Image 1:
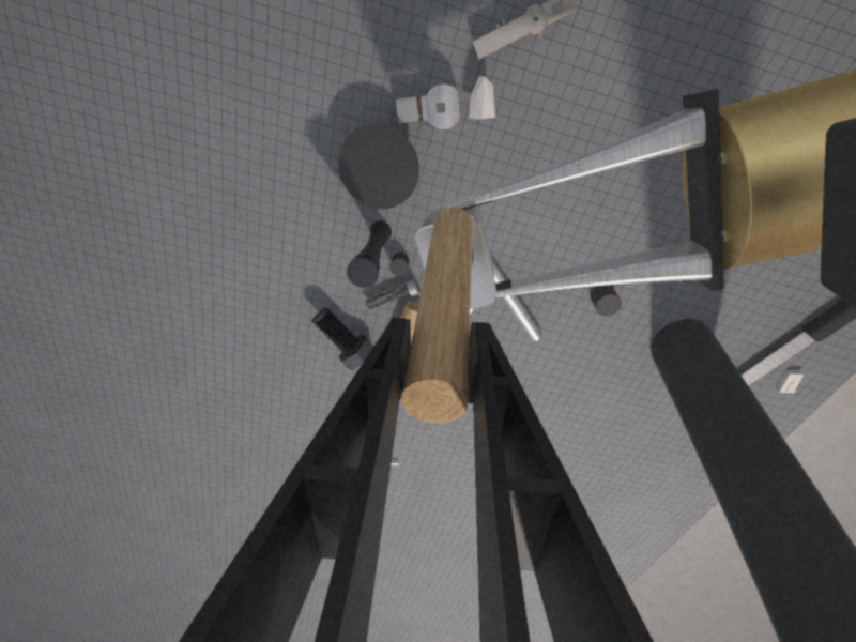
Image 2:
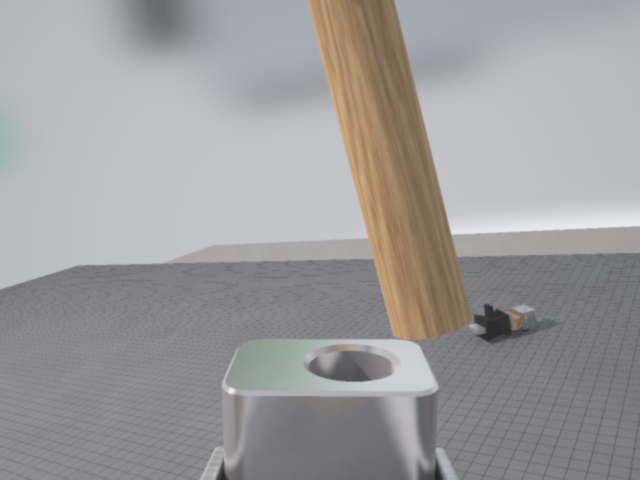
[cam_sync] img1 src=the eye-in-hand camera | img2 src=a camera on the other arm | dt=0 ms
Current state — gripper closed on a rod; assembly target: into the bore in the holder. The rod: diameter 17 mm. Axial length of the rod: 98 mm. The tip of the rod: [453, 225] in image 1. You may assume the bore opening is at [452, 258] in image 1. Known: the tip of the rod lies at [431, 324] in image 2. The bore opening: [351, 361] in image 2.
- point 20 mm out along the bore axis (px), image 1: [450, 271]
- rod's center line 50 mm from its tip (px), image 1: [446, 292]
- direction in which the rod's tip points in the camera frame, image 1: [0.08, -0.63, 0.77]
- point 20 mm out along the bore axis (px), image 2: [352, 275]
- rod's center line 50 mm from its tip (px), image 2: [373, 93]
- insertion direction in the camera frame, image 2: [0.00, 0.98, 0.18]
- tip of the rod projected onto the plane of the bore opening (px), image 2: [430, 371]
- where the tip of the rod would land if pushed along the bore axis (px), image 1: [454, 220]
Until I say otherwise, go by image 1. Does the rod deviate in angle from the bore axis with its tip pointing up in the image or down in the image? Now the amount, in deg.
up, 15°
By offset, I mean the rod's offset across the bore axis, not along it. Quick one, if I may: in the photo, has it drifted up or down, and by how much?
Up, 18 mm
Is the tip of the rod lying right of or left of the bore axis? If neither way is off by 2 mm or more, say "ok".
ok
